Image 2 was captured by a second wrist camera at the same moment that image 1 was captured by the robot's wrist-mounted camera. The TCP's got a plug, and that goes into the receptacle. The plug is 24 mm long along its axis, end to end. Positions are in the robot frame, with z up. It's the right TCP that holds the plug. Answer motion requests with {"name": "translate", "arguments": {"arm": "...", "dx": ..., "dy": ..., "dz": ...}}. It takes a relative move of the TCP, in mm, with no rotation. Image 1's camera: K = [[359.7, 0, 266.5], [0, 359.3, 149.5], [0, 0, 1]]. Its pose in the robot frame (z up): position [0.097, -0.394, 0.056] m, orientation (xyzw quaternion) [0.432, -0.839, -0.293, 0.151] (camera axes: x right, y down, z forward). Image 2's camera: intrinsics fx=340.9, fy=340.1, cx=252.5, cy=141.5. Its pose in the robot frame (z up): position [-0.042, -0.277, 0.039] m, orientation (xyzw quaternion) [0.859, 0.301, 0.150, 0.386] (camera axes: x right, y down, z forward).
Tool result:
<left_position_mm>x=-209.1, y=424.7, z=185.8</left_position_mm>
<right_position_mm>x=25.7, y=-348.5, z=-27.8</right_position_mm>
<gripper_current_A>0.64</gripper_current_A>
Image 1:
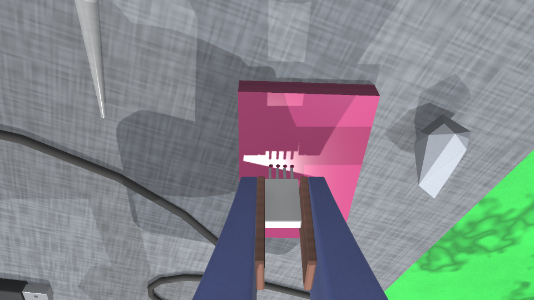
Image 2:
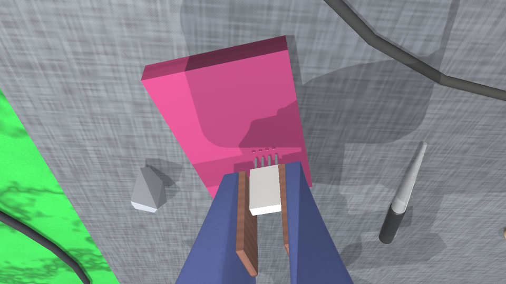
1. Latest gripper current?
0.64 A
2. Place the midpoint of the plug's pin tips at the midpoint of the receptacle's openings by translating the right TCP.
{"name": "translate", "arguments": {"arm": "right", "dx": -1.2, "dy": 0.4, "dz": -2.7}}
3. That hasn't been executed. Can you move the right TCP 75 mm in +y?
{"name": "translate", "arguments": {"arm": "right", "dx": 0.0, "dy": 75.0, "dz": 0.0}}
